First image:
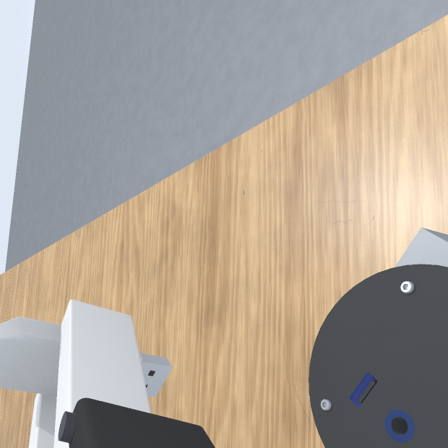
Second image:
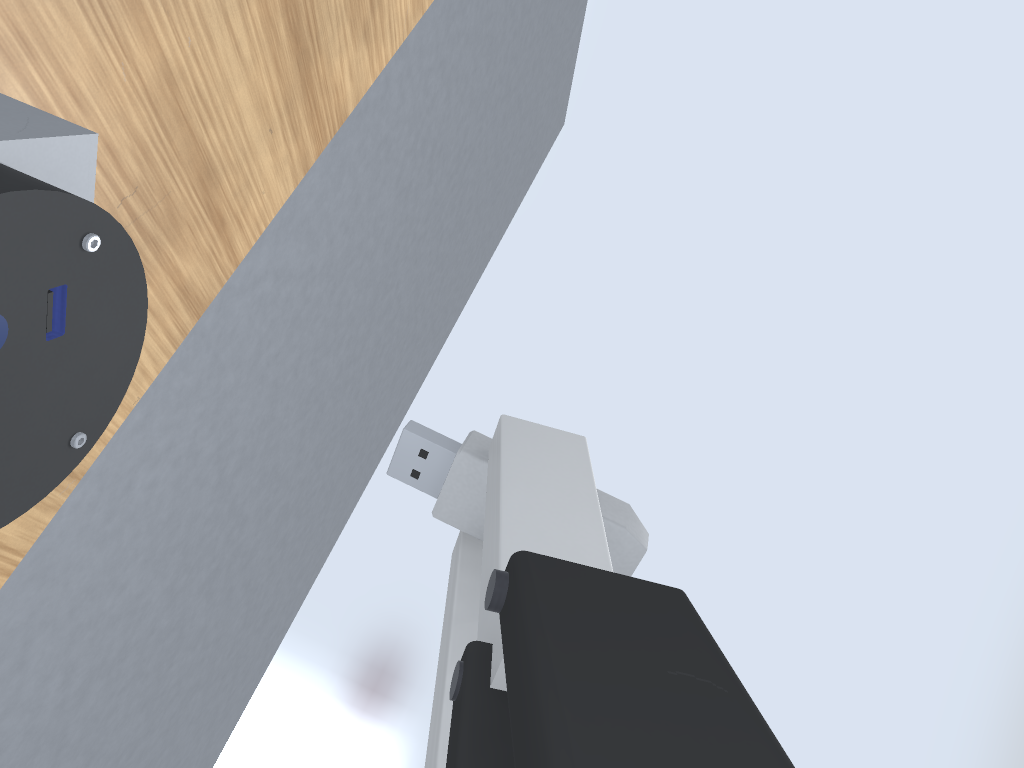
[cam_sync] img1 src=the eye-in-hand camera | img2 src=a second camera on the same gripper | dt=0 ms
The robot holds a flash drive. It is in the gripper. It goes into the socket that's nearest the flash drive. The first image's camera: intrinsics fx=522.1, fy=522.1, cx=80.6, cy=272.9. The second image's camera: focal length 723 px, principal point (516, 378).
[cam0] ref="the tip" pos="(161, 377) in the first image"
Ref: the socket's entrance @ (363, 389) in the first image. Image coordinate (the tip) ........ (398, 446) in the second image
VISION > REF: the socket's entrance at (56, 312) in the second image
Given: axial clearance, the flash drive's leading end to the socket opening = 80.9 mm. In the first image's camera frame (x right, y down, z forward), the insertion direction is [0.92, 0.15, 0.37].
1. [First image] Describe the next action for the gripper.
Swing the flash drive's tail end 4 degrees down in the image, pivoting on its tip. Move the flash drive 2.0 mm up in the image and 3.0 mm closer to the camera. Then guide it straight in.

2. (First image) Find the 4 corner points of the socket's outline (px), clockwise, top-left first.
(367, 371), (378, 381), (358, 408), (348, 397)

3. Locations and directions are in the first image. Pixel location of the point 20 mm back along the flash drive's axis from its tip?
(102, 367)

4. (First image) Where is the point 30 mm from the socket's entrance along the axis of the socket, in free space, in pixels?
(298, 383)

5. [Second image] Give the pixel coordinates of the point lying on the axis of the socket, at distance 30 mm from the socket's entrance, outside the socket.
(176, 366)

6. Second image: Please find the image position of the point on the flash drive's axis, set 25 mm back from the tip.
(508, 499)

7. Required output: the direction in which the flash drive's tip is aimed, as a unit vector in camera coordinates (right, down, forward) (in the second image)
[-0.90, -0.43, 0.04]

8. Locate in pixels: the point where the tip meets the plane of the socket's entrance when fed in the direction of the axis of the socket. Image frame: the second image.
(61, 297)

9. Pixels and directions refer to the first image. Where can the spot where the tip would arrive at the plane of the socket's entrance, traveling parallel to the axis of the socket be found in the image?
(355, 394)

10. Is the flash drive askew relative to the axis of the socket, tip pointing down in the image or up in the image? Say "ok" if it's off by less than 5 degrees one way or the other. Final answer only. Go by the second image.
ok

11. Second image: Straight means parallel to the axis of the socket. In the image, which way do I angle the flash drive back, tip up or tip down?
Tip down
